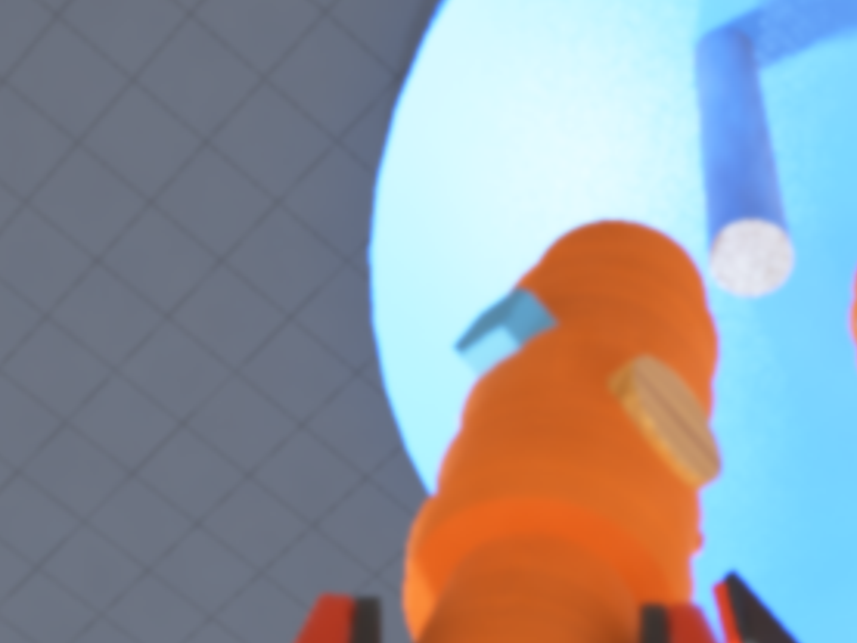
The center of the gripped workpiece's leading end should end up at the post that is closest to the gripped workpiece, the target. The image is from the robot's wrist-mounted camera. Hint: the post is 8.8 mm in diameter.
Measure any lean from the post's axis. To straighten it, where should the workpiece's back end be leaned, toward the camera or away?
It should be leaned away from the camera.
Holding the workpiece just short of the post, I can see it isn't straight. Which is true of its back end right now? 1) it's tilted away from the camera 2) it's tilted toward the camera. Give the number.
2
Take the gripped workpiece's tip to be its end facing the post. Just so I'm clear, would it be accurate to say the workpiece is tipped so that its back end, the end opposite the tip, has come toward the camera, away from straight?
Yes
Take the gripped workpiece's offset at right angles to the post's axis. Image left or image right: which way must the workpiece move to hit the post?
Image right
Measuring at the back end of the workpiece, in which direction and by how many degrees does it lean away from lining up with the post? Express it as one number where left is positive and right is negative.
+5°
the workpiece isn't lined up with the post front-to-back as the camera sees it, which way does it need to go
forward, toward the camera
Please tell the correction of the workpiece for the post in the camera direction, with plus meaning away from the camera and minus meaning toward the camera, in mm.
-2.0 mm
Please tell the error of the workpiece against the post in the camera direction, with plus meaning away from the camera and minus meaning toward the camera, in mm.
+2.0 mm
